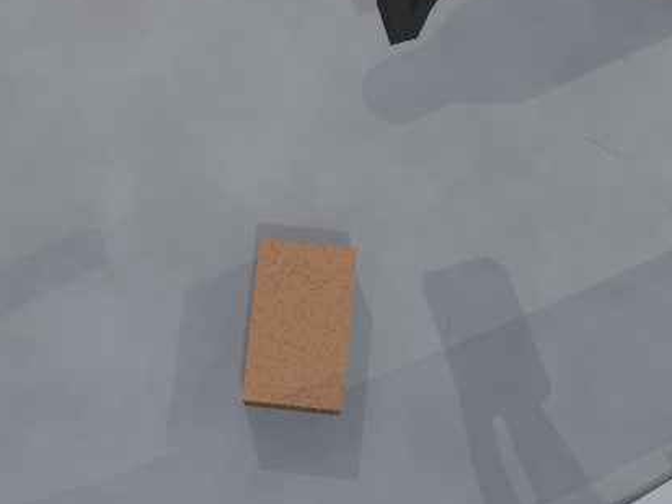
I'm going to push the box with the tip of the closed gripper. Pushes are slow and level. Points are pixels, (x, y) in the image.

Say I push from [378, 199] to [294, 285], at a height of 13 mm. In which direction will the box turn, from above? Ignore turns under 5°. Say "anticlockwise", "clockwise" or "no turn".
anticlockwise
